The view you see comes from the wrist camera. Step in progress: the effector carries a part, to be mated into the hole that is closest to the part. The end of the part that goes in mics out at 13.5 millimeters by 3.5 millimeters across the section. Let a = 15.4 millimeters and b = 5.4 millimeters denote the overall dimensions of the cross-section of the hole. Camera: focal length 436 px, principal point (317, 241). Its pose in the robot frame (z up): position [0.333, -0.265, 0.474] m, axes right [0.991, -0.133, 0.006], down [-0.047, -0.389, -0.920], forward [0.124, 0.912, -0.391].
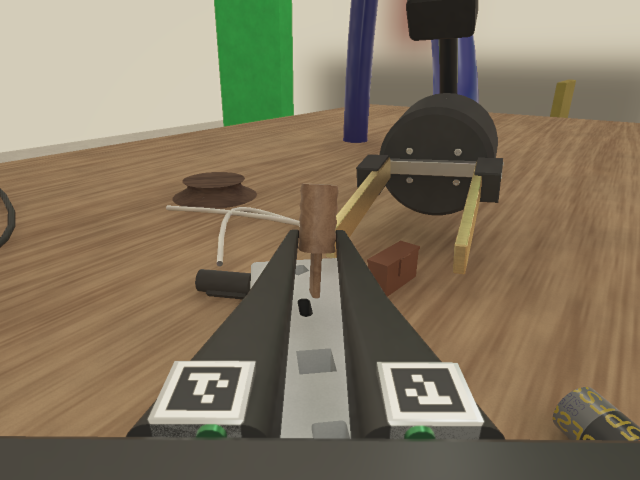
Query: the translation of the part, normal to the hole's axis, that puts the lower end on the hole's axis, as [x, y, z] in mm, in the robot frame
[-4.3, 0.7, 0.0]
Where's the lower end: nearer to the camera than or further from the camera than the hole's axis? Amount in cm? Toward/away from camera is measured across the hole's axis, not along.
Nearer, 0.02 cm
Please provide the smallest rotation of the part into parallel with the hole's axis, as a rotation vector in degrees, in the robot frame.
[14, -4, 0]
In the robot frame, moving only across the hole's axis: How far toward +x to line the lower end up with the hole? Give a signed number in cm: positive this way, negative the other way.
-0.43
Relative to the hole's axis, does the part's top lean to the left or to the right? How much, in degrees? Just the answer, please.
Right, 2°
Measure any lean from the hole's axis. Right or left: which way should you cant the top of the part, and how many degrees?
Left, 2 degrees
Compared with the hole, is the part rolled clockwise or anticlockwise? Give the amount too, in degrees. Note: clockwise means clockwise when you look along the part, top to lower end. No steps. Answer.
Anticlockwise, 1°
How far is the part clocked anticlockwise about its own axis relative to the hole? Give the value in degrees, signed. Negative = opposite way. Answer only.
+1
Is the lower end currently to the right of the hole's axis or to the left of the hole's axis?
Right
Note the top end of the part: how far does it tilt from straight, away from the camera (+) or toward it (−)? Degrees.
15°
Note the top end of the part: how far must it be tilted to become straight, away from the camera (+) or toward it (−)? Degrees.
-15°
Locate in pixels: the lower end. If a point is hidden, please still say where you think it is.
(314, 294)
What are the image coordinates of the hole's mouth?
(304, 307)
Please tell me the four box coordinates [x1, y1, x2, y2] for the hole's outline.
[298, 298, 312, 316]
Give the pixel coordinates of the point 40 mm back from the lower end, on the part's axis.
(318, 205)
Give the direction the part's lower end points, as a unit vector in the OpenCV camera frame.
[-0.04, 0.99, 0.15]
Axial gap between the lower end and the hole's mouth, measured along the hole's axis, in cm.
0.68 cm
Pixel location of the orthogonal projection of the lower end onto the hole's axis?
(304, 294)
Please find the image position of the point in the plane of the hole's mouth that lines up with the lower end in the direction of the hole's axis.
(314, 307)
